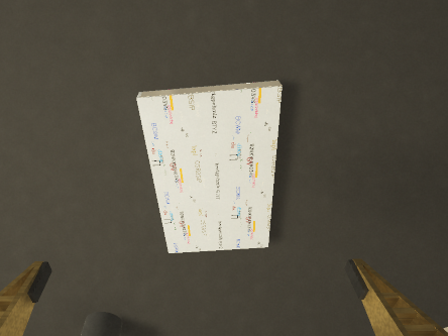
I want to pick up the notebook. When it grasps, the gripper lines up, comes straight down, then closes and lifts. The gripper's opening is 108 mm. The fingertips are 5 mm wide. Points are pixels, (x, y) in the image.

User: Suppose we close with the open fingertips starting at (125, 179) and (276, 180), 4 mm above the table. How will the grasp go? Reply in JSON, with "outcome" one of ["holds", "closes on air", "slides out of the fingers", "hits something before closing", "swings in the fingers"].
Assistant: {"outcome": "holds"}
